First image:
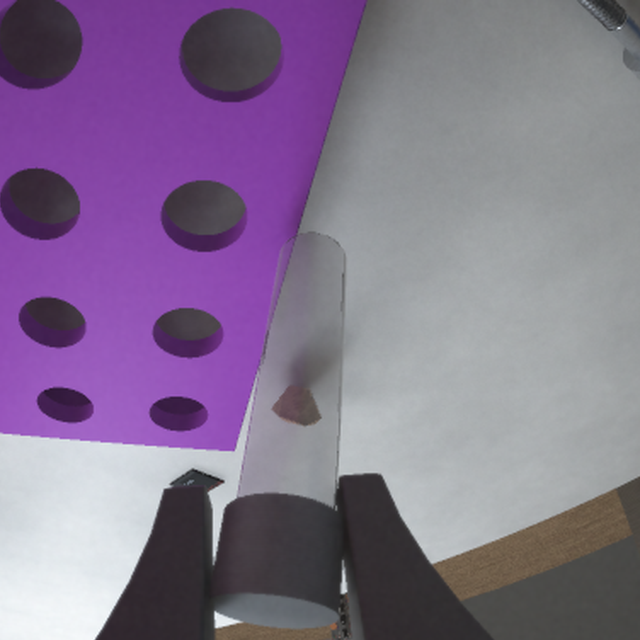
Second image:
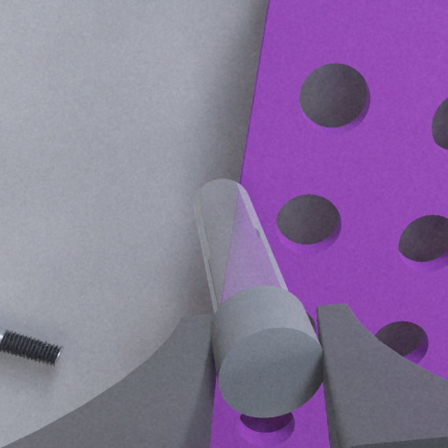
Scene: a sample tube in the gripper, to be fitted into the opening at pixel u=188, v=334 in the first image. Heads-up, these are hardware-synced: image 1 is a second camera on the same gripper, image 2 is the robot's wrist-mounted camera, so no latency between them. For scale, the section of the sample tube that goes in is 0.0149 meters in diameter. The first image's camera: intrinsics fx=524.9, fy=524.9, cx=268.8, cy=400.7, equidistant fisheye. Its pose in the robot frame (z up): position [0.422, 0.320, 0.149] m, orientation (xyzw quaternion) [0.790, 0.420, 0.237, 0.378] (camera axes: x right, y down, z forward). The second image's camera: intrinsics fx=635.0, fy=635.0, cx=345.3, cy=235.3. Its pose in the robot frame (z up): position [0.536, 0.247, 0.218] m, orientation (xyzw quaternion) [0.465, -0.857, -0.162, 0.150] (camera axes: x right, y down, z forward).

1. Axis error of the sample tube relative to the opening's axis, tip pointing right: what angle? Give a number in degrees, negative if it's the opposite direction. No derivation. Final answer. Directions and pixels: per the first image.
10.2

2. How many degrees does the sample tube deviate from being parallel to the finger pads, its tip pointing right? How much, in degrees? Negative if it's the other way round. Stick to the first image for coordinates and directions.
10.1

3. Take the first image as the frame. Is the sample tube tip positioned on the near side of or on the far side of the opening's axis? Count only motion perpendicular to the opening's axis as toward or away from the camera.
Near side

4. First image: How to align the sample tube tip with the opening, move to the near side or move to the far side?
Far side

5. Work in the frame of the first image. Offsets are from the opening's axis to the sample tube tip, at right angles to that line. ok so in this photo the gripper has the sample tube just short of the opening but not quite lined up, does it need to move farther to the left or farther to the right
farther to the left

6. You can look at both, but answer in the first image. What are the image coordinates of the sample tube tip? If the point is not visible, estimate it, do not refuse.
[312, 257]

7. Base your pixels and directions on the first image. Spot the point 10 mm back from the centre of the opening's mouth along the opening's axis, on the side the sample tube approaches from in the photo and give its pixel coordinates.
[186, 362]

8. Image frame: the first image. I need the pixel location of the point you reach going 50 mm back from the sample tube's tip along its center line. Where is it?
[292, 449]

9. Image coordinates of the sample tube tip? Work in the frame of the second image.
[221, 203]

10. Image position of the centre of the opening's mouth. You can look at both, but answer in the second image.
[335, 99]

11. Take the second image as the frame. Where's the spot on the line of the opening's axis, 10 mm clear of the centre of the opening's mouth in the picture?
[338, 108]

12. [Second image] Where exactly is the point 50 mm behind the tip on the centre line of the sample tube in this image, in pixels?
[249, 295]

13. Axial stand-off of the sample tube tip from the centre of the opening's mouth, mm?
4.2 mm

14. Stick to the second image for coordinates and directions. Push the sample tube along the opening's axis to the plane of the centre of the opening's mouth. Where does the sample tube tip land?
[222, 198]

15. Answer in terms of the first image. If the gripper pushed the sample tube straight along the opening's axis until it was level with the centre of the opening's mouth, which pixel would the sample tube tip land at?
[310, 246]

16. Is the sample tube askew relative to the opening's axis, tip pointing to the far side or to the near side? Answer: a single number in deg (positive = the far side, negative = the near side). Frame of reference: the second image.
-0.3

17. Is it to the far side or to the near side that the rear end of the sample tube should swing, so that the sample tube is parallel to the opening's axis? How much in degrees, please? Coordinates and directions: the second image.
Near side, 0.3°
